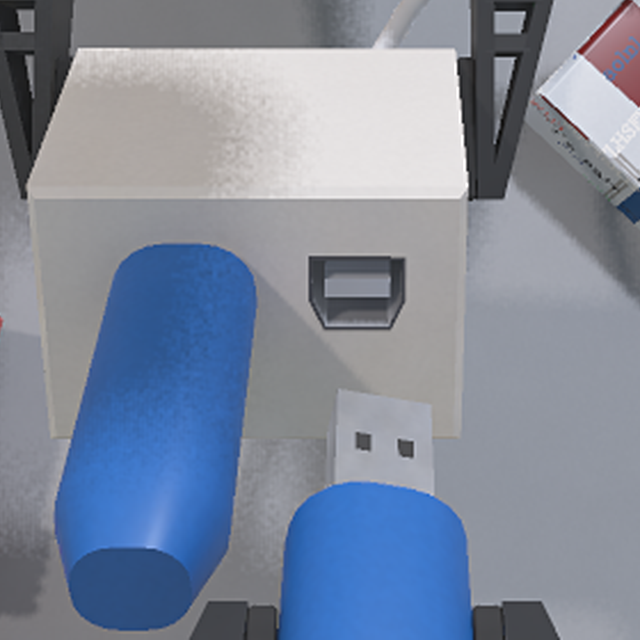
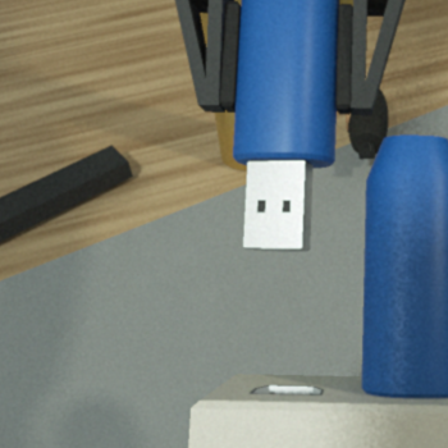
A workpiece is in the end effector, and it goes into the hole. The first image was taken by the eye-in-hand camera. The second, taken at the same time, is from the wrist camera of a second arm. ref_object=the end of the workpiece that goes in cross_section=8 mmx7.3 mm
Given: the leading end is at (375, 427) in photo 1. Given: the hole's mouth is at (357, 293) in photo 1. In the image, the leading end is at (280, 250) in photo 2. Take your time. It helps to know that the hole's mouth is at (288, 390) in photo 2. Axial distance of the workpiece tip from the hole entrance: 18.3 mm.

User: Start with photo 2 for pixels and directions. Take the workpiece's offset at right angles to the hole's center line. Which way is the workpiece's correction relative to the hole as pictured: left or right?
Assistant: Right

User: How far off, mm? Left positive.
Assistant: 1.9 mm

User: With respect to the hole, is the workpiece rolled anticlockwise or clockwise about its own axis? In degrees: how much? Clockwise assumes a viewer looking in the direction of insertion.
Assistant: 12° clockwise
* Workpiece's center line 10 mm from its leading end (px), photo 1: (375, 521)
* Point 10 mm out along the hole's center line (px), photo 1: (355, 366)
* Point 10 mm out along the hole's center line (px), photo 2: (291, 312)
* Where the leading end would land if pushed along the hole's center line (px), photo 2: (274, 390)
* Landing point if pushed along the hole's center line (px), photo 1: (375, 288)

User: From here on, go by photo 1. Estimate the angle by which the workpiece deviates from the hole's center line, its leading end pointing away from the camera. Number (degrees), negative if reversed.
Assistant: 0
